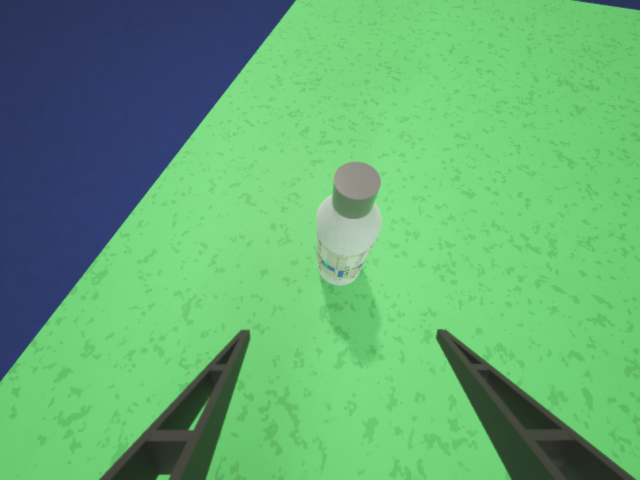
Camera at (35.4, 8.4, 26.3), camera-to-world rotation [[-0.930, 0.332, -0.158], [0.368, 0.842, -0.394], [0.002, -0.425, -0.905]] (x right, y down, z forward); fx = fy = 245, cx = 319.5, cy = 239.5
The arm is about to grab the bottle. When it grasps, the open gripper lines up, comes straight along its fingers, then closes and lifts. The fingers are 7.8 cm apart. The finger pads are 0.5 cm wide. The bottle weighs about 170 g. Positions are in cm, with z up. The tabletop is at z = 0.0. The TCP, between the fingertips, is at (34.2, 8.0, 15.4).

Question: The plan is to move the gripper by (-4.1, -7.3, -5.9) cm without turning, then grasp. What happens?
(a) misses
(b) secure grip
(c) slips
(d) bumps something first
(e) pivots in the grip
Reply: b

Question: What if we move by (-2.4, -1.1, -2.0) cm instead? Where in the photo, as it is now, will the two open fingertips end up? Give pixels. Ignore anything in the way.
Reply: (299, 297) and (447, 297)

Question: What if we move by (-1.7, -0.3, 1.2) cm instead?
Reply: (283, 306) and (483, 306)

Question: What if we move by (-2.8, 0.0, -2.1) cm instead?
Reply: (312, 316) and (464, 316)

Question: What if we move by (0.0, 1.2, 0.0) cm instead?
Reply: (257, 362) and (452, 362)

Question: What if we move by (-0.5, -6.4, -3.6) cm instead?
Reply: (246, 238) and (365, 238)

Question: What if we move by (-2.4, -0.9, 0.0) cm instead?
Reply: (298, 292) and (471, 292)

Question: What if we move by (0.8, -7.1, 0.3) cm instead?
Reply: (199, 203) and (350, 203)

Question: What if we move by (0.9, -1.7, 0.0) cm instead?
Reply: (219, 304) and (397, 304)
